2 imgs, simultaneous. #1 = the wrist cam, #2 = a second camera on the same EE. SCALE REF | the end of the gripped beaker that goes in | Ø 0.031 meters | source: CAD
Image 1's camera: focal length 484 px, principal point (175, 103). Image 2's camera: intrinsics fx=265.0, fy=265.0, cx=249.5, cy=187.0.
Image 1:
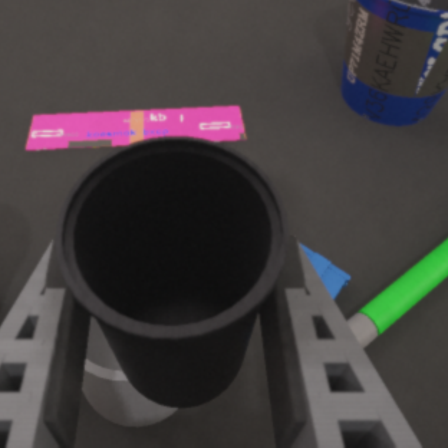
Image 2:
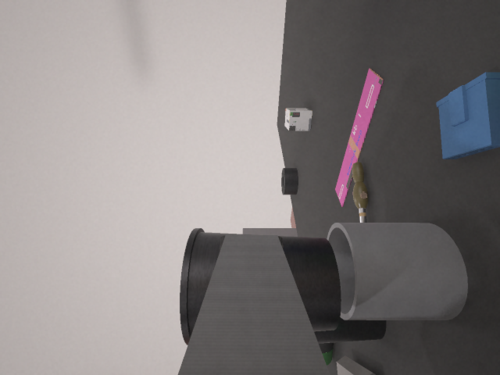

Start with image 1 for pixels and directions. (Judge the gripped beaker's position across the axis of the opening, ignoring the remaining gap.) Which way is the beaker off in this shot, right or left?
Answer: It's off to the right.

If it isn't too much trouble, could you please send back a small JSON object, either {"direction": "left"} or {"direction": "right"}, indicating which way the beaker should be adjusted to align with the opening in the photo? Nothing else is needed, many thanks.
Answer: {"direction": "left"}

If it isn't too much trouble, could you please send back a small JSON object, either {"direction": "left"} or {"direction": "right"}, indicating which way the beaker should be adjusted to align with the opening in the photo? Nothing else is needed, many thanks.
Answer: {"direction": "left"}

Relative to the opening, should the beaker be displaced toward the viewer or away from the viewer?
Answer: Away from the viewer

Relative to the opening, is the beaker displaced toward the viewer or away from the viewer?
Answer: Toward the viewer
